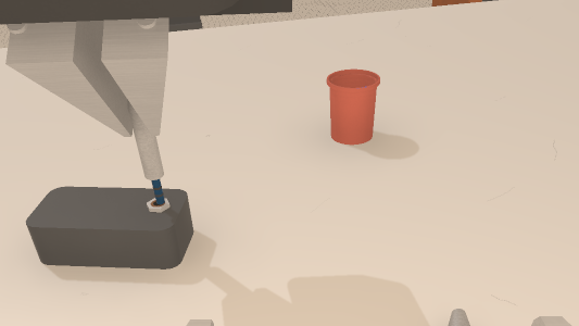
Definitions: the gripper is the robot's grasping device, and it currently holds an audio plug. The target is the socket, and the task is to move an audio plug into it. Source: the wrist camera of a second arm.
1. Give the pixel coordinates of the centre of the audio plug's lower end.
(161, 202)
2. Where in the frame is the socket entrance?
(157, 203)
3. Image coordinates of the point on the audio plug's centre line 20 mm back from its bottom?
(151, 161)
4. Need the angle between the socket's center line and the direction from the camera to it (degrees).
60°
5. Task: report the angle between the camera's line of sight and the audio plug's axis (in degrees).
54°
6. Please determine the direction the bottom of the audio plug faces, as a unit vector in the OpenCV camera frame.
[0.02, 0.70, 0.72]
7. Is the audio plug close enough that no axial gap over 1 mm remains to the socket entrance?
yes
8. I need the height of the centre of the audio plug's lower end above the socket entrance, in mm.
0.3 mm
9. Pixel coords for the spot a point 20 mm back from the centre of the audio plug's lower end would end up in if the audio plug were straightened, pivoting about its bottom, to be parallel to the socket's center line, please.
(151, 158)
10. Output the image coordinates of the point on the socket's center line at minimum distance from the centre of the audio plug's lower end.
(157, 202)
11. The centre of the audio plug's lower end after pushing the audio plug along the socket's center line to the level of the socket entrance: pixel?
(161, 203)
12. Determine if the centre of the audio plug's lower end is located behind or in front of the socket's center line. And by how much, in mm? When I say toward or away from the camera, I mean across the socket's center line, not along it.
in front, 0.6 mm
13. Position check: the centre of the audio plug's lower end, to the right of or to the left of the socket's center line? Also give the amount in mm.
right, 1.3 mm
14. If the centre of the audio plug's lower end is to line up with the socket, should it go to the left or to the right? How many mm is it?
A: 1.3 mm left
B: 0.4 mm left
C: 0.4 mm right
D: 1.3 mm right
A
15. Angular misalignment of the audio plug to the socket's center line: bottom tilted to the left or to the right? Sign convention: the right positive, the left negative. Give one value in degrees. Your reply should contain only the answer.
+1
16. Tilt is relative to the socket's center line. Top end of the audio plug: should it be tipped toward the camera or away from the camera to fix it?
away
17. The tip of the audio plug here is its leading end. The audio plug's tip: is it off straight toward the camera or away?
Away, by 6°.
